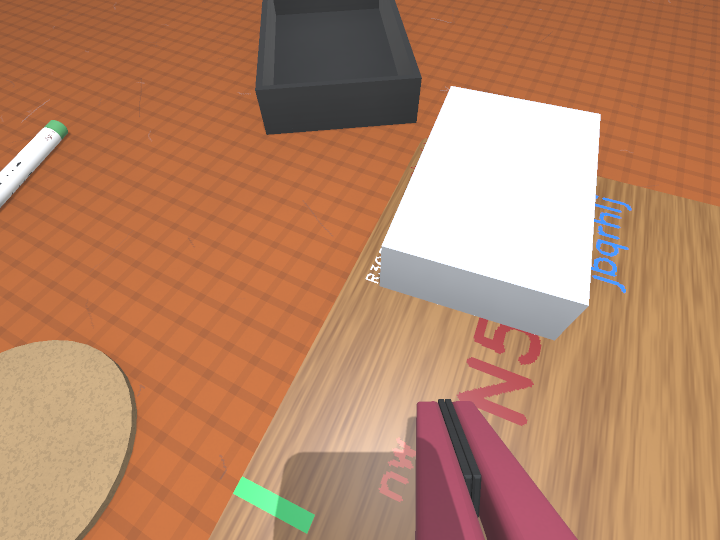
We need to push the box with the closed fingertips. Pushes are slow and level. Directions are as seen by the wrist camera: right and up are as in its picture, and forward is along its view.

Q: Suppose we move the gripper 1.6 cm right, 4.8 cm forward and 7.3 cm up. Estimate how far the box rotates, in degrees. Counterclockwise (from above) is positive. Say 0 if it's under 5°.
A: -7

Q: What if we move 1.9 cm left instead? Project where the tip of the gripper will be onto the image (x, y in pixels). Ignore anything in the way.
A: (384, 414)

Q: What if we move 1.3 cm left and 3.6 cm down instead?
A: (402, 525)
